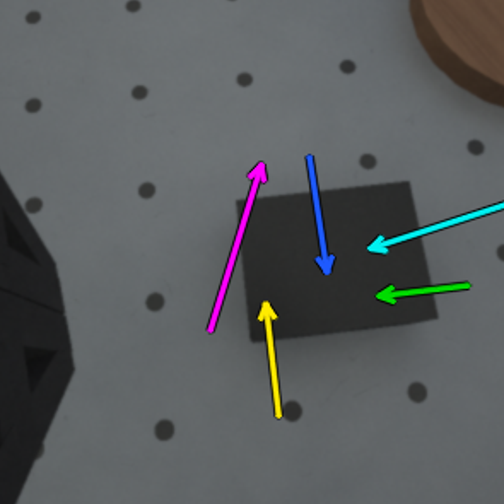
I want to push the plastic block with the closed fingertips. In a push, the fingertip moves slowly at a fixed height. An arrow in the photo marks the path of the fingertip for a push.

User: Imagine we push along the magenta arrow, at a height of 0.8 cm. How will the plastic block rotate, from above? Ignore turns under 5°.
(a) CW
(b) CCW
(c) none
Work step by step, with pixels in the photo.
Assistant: The push goes from (210, 330) to (261, 165).
In the photo, it goes mostly up.
The center of mass is at (328, 264).
The push's line passes left of the center of mass.
Pushing up, left of the center of mass, turns it clockwise.
Answer: a
